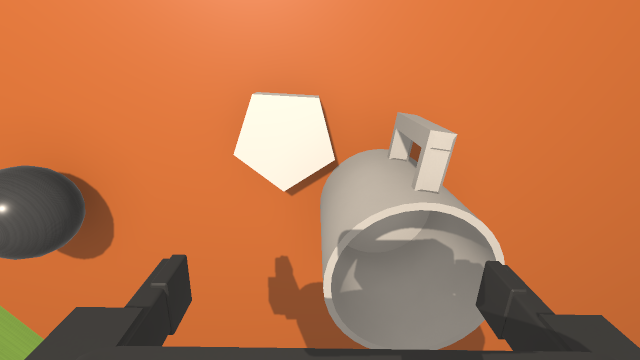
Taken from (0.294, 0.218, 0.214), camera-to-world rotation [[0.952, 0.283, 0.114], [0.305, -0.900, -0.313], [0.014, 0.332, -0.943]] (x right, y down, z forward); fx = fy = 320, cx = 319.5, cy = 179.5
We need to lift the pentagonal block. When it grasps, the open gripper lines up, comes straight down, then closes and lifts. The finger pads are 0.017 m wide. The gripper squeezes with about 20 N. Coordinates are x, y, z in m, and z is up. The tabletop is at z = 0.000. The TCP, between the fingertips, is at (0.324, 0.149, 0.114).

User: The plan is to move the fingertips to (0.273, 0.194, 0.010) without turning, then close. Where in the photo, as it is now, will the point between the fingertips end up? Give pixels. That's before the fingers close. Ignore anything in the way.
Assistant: (270, 95)

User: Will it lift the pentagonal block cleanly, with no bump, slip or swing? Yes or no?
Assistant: Yes

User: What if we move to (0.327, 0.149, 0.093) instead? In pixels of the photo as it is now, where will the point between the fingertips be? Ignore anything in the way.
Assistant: (338, 250)

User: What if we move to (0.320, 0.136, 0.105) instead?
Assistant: (315, 289)

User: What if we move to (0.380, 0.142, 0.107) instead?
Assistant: (454, 314)

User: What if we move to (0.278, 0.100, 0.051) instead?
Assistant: (228, 259)

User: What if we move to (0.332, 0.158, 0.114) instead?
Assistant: (363, 266)

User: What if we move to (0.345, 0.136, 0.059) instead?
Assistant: (357, 245)

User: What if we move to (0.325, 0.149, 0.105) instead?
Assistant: (335, 265)
